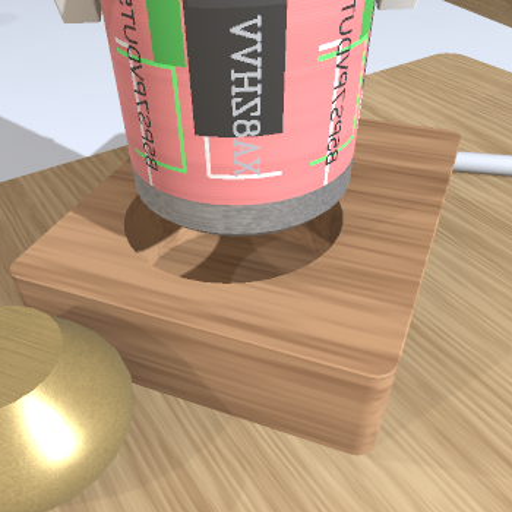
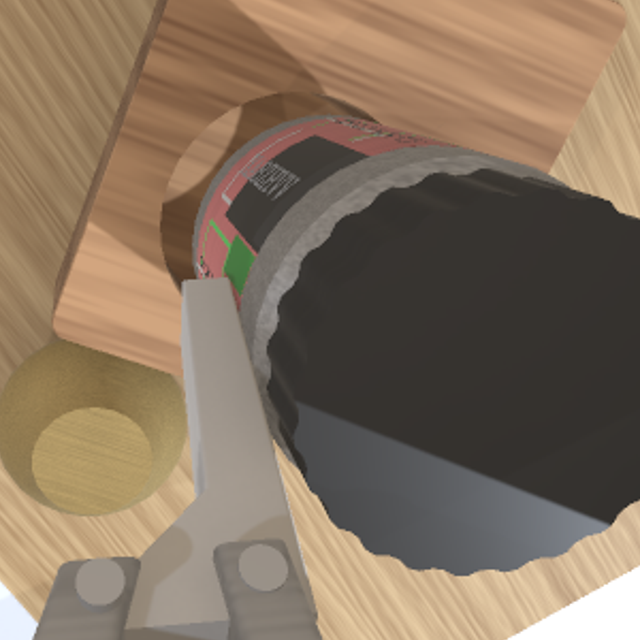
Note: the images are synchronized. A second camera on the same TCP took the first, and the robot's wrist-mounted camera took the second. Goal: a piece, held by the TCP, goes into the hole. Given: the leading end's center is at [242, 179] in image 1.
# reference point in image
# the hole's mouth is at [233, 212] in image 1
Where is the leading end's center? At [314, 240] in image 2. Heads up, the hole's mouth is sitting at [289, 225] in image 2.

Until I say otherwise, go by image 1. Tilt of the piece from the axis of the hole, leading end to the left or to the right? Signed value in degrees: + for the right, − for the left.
0
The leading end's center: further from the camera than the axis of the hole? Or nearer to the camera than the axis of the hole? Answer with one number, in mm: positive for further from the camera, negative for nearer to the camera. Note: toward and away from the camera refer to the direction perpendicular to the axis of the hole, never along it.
-1.1
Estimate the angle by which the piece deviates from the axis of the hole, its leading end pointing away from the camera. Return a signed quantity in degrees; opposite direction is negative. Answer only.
0
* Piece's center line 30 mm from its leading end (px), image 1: [238, 30]
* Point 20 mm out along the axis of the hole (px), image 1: [229, 131]
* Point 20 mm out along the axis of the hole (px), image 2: [319, 250]
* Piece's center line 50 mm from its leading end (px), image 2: [429, 337]
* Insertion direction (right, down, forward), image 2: [-0.06, -0.29, 0.96]
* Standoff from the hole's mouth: 9.3 mm
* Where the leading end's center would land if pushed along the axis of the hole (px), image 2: [300, 229]
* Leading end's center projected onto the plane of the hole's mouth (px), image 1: [243, 215]
